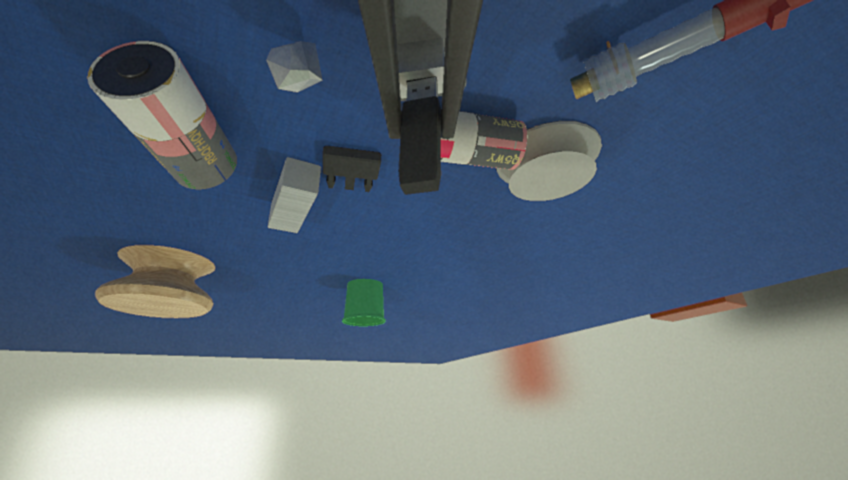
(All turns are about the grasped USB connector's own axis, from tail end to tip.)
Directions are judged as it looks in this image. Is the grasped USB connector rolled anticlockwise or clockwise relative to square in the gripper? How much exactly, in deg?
Anticlockwise, 14 degrees
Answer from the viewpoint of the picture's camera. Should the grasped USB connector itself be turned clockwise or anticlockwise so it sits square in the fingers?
Clockwise
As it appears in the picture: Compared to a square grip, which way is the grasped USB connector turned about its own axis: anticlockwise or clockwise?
Anticlockwise
